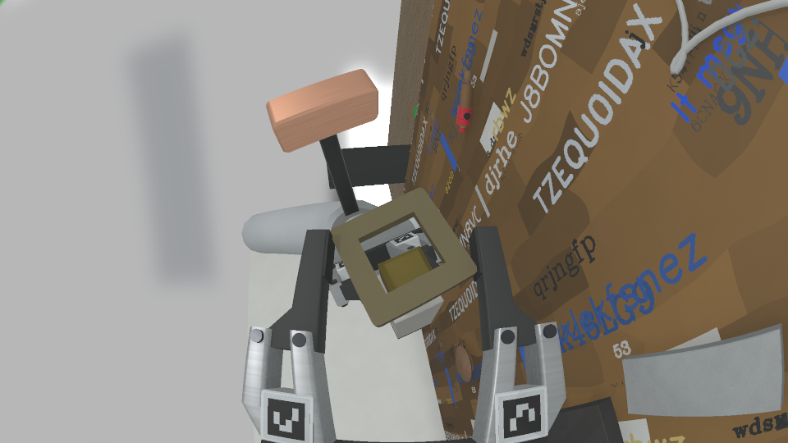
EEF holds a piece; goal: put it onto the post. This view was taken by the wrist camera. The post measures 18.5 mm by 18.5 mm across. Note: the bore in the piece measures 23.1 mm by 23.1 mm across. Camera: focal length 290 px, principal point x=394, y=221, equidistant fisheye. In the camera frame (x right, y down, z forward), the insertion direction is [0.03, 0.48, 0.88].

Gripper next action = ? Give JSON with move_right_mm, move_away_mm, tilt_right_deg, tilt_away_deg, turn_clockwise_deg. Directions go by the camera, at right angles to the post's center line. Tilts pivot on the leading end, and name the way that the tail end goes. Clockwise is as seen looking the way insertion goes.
{"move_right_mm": 2.9, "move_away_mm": -5.1, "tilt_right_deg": 2, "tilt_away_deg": 1, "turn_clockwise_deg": 3}

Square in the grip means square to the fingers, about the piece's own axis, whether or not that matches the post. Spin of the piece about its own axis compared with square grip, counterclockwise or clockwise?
counterclockwise
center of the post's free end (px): x=409, y=273
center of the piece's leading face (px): x=401, y=254
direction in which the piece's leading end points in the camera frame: [0.07, 0.47, 0.88]
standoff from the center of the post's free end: 6 mm
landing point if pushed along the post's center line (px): x=401, y=260
